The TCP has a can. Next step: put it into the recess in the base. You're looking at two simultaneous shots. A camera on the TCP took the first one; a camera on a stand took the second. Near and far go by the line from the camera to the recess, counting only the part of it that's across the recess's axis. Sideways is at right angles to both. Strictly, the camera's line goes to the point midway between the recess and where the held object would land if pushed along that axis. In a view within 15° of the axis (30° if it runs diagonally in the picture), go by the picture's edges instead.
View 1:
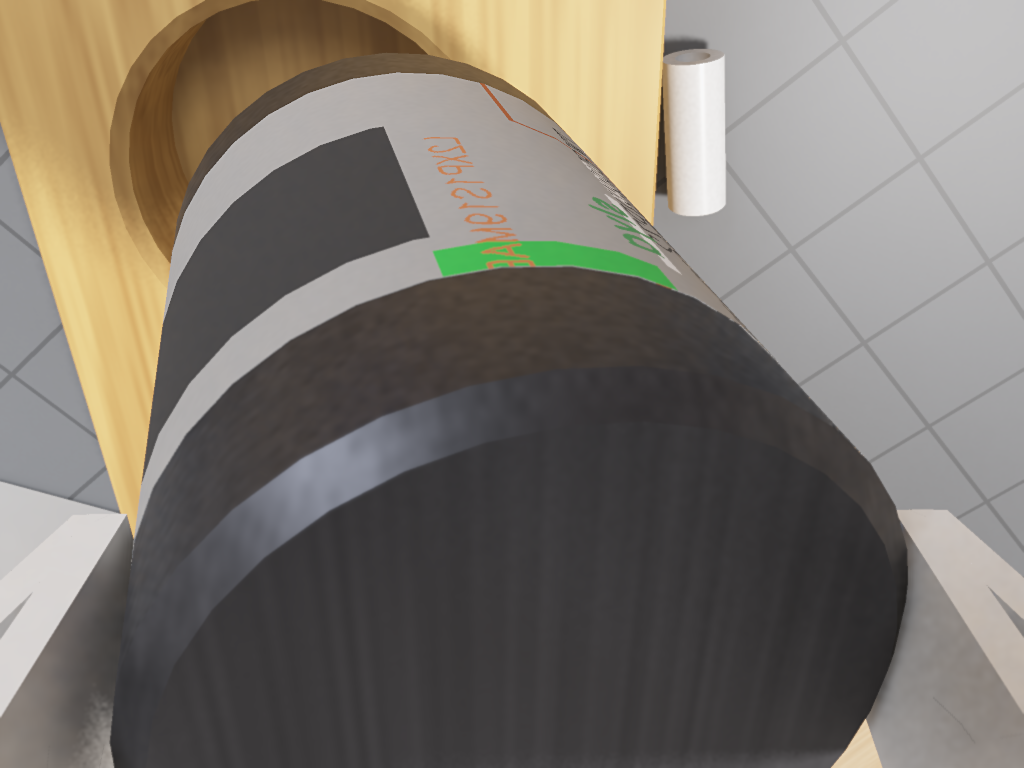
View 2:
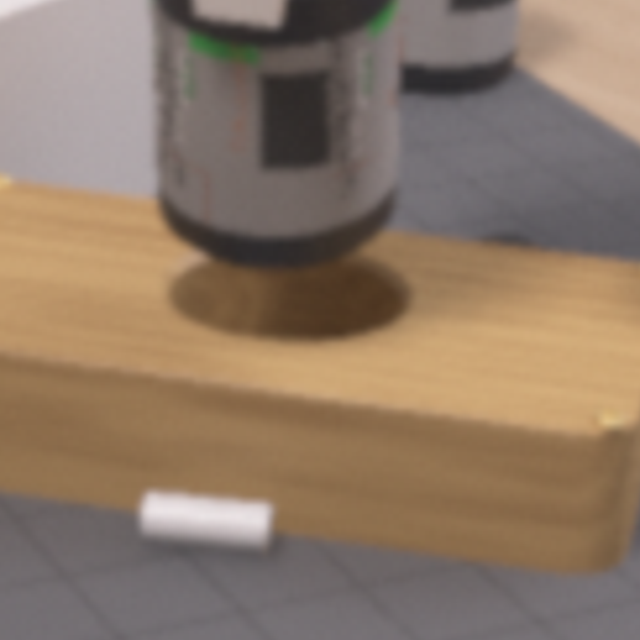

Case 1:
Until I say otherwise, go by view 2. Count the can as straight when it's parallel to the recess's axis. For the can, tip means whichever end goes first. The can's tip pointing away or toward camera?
away
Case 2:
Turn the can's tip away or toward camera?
toward
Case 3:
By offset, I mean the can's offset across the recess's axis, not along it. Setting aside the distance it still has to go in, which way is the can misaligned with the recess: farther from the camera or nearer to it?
Nearer
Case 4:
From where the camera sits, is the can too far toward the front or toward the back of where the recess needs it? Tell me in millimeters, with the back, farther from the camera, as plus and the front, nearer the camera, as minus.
-14.6 mm
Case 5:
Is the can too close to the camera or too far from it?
Too close
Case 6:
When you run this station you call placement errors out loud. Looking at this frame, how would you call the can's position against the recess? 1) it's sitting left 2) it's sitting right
1
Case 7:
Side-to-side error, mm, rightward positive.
-3.0 mm
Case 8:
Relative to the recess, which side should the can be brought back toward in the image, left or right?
Right
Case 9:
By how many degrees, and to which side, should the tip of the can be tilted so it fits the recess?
3° to the left
